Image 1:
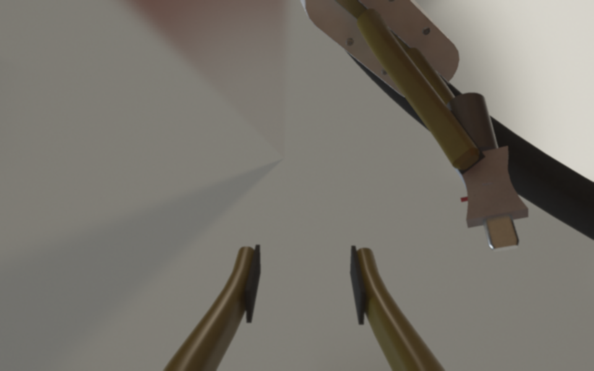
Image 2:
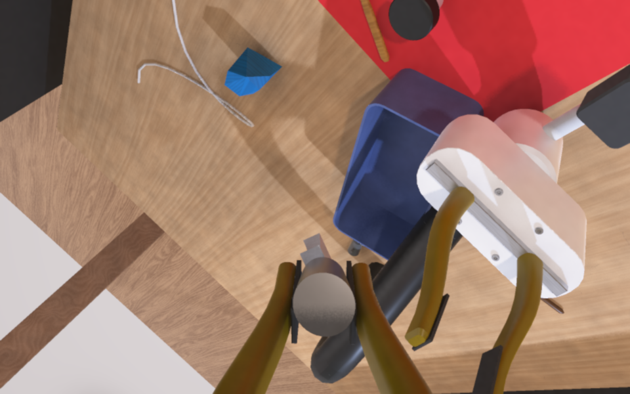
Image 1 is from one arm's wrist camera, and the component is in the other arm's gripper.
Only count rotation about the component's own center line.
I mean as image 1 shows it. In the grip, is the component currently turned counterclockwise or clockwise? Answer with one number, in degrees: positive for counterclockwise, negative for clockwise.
-25.1
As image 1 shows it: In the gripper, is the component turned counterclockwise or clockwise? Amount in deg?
25.1° clockwise
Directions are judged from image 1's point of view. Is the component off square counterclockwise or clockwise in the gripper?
Clockwise
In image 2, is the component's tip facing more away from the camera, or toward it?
Away
